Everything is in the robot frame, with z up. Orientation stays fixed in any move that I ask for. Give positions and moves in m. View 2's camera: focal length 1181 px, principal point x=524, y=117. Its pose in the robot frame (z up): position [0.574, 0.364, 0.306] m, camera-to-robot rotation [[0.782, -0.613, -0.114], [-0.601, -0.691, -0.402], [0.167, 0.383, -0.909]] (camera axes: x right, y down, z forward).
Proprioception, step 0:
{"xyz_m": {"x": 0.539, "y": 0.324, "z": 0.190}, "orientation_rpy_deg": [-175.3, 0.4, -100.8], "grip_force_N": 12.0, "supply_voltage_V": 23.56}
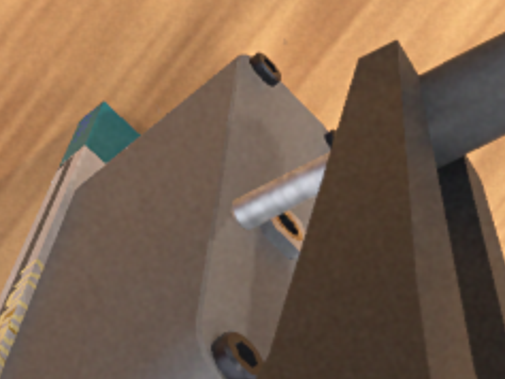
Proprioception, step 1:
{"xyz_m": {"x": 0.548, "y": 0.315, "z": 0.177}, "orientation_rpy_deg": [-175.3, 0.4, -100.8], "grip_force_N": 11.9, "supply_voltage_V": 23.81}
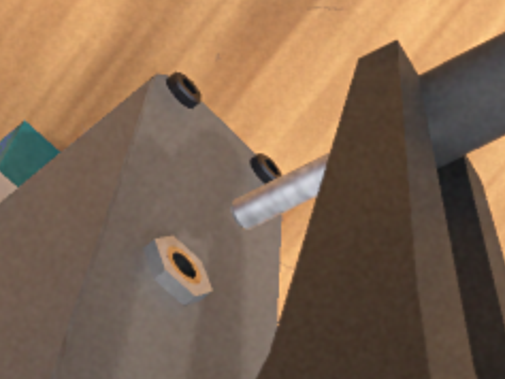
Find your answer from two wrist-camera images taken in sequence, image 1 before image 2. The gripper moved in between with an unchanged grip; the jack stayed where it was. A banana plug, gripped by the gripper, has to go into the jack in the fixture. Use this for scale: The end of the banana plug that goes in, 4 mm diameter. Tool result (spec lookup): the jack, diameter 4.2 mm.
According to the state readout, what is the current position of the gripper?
{"x": 0.548, "y": 0.315, "z": 0.177}
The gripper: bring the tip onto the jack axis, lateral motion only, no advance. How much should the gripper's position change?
{"x": 0.000, "y": -0.003, "z": -0.008}
